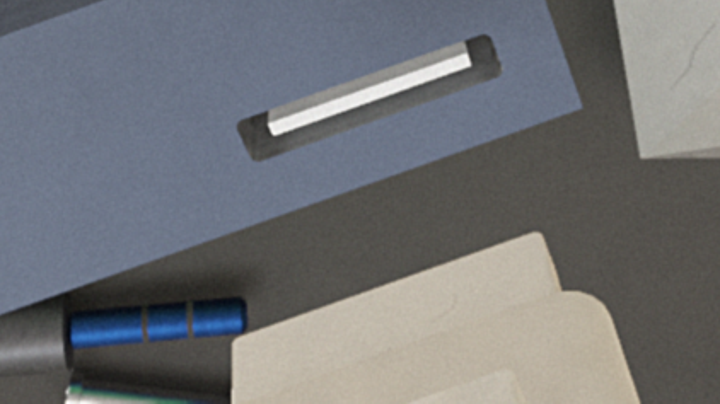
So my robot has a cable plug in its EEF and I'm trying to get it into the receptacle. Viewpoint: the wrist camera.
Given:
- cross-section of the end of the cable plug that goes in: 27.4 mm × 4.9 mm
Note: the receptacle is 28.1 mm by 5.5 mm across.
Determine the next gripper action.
It's lined up and straight, so slide it straight in.
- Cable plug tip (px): (394, 305)
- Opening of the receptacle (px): (370, 98)
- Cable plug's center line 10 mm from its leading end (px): (405, 385)
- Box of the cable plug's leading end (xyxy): [230, 228, 556, 380]
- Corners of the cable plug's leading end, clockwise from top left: (230, 338), (539, 228), (556, 272), (252, 380)
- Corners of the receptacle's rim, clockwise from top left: (233, 122), (489, 31), (505, 74), (253, 164)
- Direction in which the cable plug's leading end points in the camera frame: [-0.14, -0.40, 0.90]
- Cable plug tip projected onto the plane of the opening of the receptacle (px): (367, 100)
